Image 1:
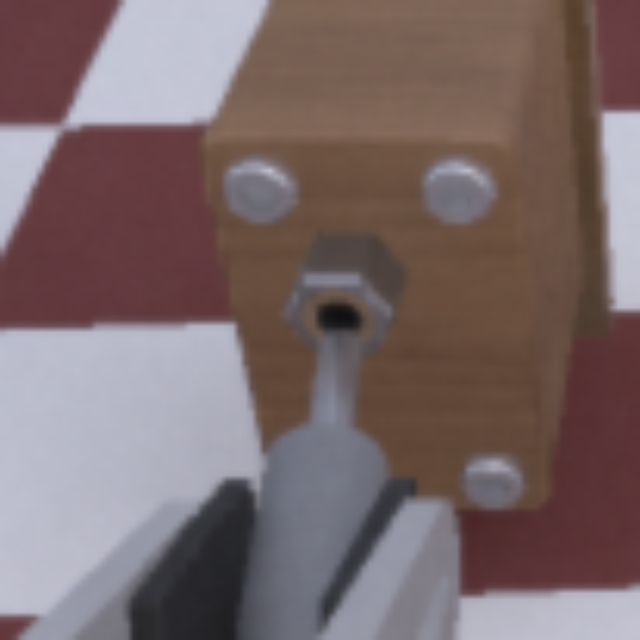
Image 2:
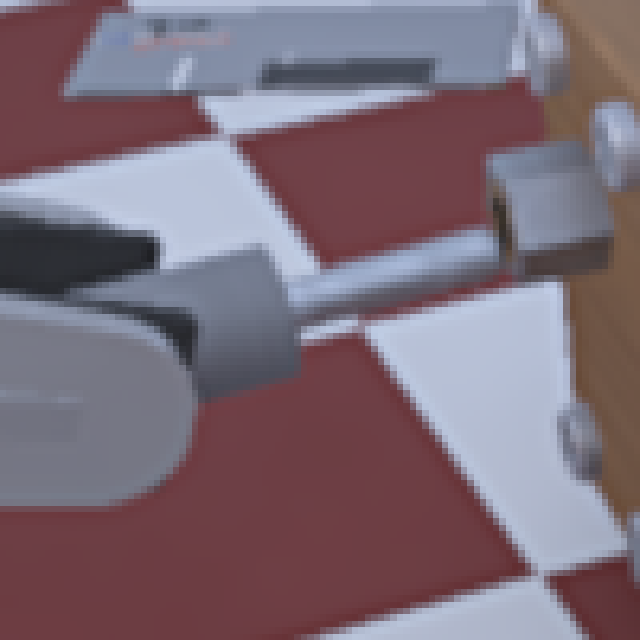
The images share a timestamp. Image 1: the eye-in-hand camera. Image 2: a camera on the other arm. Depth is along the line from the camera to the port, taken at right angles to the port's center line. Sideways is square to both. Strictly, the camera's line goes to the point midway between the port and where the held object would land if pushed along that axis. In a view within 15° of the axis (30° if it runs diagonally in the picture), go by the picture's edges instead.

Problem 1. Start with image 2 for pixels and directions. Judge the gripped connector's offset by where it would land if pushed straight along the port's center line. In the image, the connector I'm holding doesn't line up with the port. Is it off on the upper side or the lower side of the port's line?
lower
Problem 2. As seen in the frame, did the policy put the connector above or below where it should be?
Below
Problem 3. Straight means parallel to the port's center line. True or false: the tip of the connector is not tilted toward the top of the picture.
False
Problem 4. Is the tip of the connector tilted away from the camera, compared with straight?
Yes
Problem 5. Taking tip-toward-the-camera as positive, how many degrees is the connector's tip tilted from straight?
-6 degrees
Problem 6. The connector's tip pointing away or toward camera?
away
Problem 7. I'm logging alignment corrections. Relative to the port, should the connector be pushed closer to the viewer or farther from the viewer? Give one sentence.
It should be pushed closer to the viewer.
